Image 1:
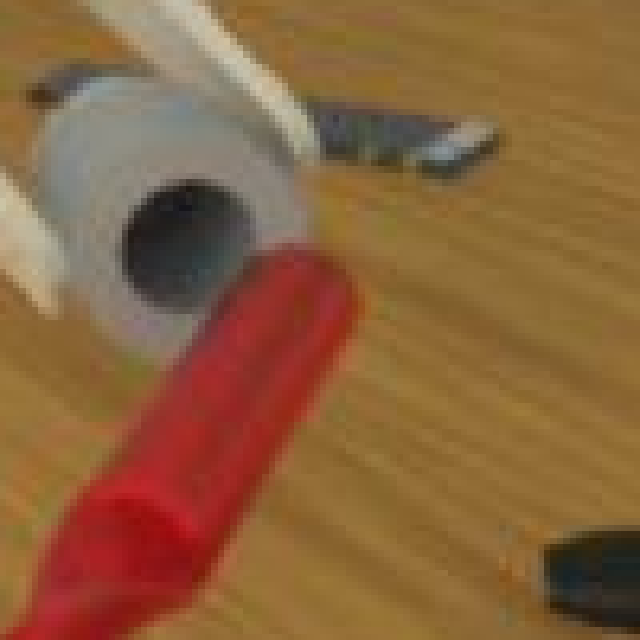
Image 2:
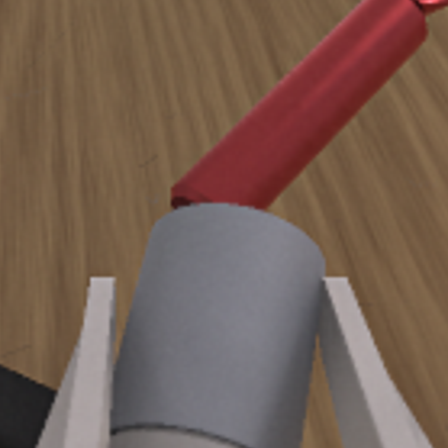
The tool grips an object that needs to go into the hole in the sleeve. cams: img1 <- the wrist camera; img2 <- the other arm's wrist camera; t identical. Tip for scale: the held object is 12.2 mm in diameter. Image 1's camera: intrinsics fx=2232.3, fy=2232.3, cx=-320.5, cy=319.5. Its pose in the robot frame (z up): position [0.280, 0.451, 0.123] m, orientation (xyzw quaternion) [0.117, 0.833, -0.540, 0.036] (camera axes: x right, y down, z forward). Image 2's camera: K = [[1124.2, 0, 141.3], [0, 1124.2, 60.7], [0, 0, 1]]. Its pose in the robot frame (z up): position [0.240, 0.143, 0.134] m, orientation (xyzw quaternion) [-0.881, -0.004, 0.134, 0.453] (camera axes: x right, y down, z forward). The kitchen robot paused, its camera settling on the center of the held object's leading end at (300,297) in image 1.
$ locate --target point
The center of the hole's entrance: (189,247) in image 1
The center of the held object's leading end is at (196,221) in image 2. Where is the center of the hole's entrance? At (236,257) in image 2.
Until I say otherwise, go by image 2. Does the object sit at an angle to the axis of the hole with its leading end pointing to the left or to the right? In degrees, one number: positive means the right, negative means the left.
-28.5
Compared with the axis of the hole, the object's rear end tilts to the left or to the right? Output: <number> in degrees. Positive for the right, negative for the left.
+28.5
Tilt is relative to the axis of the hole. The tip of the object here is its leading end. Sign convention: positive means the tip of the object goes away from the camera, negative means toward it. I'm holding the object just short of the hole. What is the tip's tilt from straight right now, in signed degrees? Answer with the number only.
6.0
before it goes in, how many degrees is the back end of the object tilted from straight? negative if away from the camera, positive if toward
+6.0°
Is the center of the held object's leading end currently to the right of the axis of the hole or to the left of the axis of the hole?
left
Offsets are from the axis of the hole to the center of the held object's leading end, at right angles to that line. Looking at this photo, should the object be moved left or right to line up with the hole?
It should be moved right.
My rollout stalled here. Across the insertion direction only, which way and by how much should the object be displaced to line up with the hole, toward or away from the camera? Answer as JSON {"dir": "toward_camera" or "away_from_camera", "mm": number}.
{"dir": "toward_camera", "mm": 7}
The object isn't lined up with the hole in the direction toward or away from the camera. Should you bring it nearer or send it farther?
Nearer
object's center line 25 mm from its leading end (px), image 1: (230,404)
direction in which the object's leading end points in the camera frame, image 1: [0.47, -0.39, 0.79]
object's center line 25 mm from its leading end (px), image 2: (299,116)
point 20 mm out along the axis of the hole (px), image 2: (259,142)
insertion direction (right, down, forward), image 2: [-0.22, 0.72, -0.65]
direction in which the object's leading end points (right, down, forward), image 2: [-0.67, 0.59, -0.45]
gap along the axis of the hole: 9 mm
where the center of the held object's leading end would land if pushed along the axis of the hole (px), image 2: (184,273)
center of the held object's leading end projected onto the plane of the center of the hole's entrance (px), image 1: (278,275)
